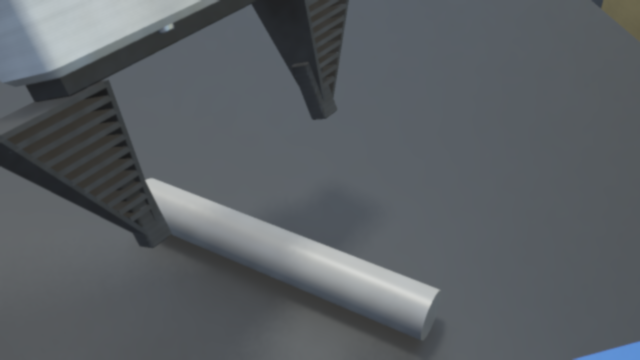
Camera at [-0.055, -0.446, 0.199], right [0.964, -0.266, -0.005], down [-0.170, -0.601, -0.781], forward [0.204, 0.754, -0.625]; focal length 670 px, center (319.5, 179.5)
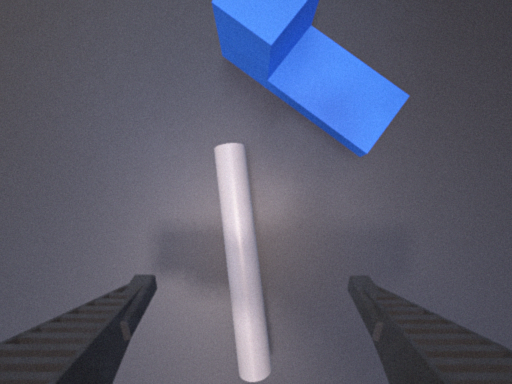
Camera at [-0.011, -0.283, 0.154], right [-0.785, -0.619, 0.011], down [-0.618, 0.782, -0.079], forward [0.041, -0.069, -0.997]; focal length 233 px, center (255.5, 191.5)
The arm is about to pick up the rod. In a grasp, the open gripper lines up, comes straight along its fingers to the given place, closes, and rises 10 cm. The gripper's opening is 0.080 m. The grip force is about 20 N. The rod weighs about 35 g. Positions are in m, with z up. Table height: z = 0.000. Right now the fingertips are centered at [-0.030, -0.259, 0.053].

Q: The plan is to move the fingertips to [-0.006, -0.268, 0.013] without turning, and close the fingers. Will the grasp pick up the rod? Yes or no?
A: Yes

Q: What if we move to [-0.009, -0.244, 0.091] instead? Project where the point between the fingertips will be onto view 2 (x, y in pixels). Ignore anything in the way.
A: [153, 323]

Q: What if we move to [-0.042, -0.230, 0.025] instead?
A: [237, 326]

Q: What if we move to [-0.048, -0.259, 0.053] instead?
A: [287, 310]

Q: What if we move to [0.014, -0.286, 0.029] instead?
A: [221, 176]

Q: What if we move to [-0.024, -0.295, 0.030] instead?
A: [286, 207]
